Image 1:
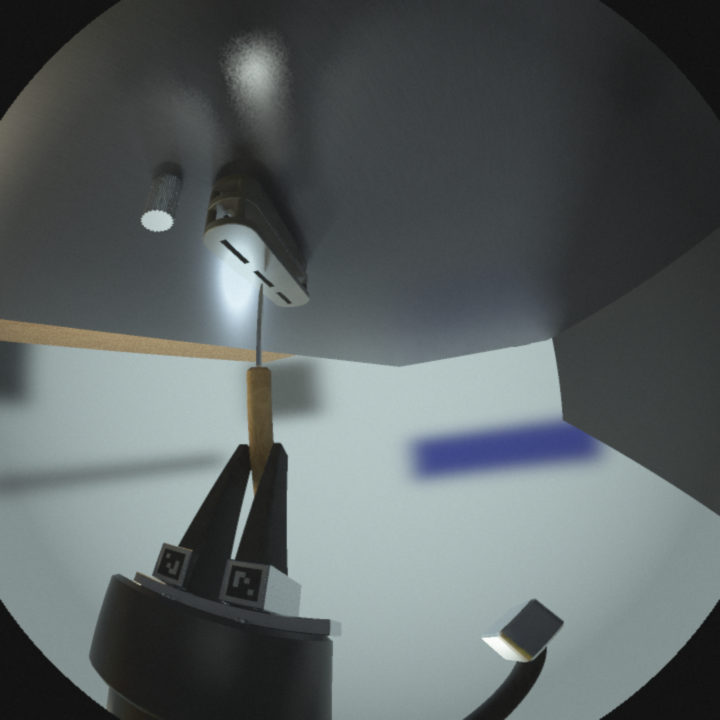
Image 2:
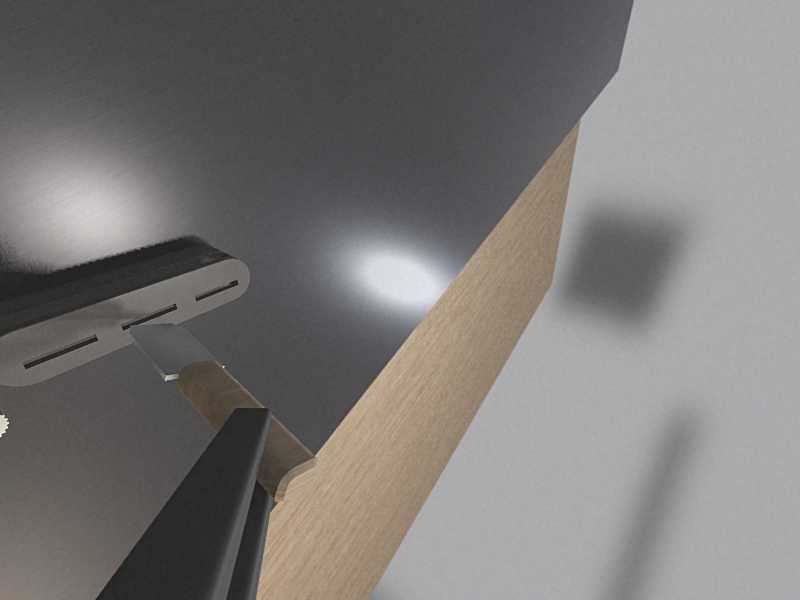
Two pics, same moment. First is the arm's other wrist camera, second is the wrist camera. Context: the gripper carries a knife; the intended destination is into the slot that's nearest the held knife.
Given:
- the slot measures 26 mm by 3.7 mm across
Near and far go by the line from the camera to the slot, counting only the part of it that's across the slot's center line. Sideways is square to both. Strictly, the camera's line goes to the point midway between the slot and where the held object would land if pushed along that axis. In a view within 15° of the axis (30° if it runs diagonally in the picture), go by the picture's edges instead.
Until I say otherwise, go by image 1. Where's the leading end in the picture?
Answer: (262, 290)
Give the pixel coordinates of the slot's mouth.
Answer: (264, 279)
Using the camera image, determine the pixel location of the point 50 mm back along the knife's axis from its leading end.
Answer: (259, 374)
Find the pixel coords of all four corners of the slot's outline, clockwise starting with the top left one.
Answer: (252, 271), (258, 270), (275, 286), (269, 287)
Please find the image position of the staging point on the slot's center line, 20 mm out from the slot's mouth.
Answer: (265, 309)
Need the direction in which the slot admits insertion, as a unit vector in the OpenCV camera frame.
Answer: [-0.13, -0.98, 0.12]
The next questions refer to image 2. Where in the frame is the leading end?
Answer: (151, 325)
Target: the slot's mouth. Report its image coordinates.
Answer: (150, 316)
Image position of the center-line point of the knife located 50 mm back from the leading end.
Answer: (200, 376)
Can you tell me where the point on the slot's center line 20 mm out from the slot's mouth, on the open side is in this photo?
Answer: (168, 330)
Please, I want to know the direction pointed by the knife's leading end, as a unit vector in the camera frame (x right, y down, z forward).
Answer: [-0.76, -0.41, 0.50]
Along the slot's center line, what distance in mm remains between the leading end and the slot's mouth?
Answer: 8.3 mm
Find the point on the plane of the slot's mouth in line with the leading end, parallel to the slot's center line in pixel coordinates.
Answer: (144, 319)
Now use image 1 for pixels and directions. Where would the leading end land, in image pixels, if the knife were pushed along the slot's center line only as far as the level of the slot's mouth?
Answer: (262, 277)
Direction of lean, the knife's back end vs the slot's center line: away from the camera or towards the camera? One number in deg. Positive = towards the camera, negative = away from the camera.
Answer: 1
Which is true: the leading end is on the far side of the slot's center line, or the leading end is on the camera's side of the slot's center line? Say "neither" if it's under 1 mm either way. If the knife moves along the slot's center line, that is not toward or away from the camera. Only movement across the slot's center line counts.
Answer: Camera's side
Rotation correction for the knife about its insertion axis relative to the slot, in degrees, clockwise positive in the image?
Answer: -24
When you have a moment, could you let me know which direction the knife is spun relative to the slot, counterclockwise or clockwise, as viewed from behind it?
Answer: Clockwise
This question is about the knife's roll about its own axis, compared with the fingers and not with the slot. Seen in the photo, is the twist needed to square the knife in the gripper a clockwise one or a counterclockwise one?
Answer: It's a counterclockwise twist.
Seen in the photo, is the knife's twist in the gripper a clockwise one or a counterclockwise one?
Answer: It's a clockwise twist.
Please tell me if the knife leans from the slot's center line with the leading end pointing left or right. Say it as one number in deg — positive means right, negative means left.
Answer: 5
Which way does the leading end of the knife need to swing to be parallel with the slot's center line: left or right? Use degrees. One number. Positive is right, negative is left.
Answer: -5
